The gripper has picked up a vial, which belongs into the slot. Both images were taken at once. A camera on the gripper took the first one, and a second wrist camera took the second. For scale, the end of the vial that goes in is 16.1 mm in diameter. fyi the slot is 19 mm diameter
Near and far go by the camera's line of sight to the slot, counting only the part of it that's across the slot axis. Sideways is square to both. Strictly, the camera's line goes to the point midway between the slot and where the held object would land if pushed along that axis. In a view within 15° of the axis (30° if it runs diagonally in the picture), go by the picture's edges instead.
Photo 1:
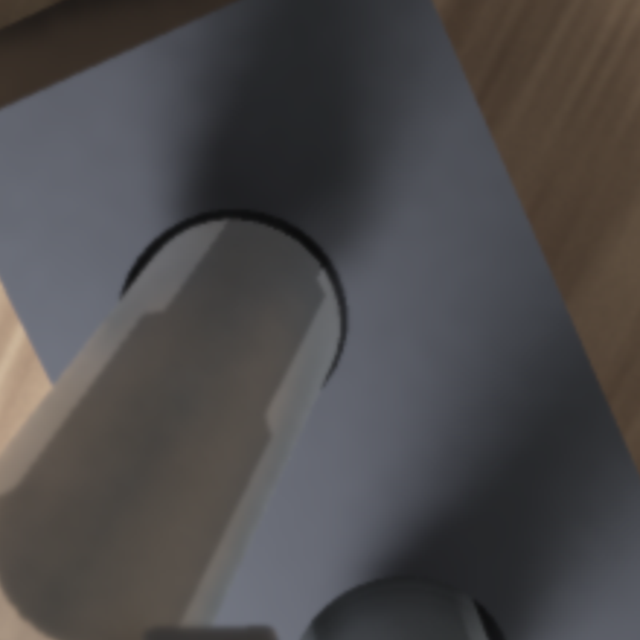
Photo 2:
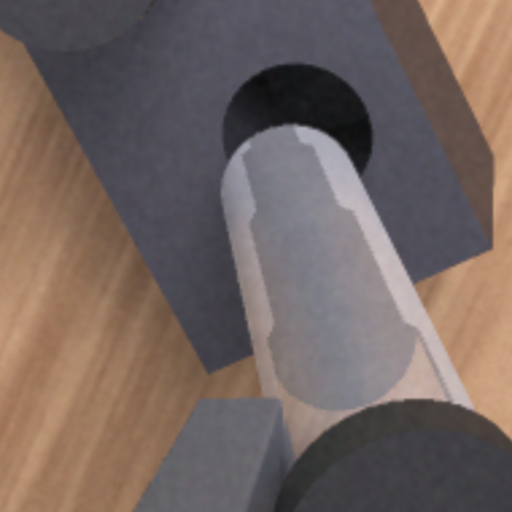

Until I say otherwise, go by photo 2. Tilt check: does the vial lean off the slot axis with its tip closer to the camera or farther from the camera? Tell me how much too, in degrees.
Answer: Farther, 6°
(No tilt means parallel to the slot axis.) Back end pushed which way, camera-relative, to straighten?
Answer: Away from the camera.
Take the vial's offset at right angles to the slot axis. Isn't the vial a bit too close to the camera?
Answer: No
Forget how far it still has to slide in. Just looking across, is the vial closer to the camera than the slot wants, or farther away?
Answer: farther away
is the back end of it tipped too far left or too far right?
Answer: right
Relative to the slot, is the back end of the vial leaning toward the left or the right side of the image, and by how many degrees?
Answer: Toward the right side, 12 degrees
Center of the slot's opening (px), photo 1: x=232, y=321
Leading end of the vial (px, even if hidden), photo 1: x=238, y=316
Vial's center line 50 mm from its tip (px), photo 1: x=93, y=557
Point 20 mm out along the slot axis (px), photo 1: x=247, y=397
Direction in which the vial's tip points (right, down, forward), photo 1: [0.22, -0.24, 0.95]
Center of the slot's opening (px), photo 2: x=297, y=136
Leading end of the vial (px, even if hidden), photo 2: x=288, y=188
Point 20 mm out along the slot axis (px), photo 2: x=276, y=184
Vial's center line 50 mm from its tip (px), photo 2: x=345, y=348
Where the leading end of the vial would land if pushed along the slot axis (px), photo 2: x=299, y=162
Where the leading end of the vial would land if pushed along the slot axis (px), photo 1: x=231, y=280
